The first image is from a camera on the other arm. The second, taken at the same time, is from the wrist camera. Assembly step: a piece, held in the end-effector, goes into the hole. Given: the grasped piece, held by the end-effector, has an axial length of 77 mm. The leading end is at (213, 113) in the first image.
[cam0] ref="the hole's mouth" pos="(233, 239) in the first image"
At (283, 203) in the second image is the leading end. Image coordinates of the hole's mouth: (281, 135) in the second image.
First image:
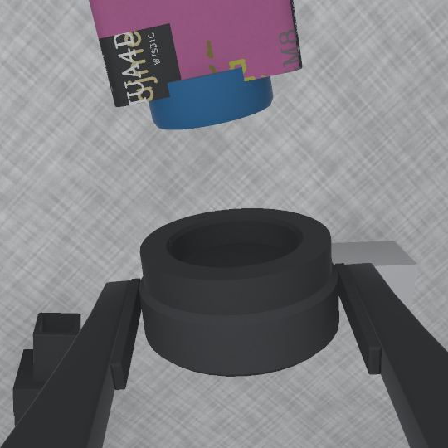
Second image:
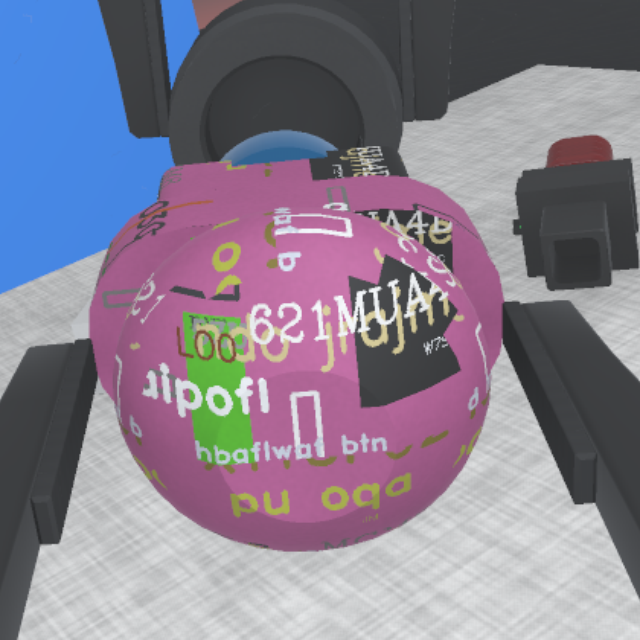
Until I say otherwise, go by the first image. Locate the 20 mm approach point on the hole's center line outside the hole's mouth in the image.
(227, 160)
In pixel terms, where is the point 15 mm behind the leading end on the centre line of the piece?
(200, 48)
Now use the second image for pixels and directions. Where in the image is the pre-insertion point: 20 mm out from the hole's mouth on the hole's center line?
(274, 171)
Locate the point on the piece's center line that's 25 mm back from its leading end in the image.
(288, 261)
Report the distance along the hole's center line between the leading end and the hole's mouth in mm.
31.0 mm
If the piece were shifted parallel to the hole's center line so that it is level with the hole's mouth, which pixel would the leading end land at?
(293, 145)
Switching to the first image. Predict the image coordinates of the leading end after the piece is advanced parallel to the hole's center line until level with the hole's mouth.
(224, 236)
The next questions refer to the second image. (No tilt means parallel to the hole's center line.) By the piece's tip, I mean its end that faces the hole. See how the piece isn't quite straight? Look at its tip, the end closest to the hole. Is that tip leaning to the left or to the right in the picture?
Left
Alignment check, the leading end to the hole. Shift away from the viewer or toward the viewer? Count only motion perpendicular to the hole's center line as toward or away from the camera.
toward
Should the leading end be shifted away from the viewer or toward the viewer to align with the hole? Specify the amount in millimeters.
1.5 mm toward
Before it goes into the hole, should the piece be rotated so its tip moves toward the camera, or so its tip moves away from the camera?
It should be rotated so its tip moves toward the camera.
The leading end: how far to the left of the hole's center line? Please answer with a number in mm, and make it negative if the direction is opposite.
-2.8
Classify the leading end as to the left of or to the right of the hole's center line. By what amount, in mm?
2.8 mm right
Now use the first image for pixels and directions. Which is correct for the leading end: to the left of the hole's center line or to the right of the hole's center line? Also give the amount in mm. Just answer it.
2.3 mm left
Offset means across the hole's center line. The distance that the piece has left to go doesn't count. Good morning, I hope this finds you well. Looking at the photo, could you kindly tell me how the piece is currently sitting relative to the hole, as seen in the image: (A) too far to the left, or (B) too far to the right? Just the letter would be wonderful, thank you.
A
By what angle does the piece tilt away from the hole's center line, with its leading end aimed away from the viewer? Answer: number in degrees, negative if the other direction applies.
1
